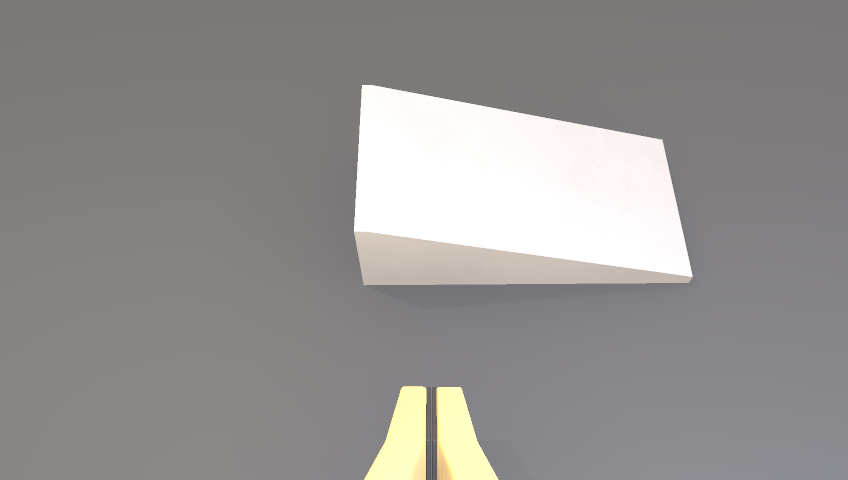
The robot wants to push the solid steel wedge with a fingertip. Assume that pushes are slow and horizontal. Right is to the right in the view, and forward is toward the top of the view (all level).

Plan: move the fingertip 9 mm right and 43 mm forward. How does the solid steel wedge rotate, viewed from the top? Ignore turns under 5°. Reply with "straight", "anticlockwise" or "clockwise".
straight

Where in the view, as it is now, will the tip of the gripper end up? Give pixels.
(472, 236)

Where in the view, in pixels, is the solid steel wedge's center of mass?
(482, 193)

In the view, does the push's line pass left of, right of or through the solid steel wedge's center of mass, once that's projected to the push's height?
Through it

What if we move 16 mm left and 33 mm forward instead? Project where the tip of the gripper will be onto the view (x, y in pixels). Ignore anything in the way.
(356, 276)
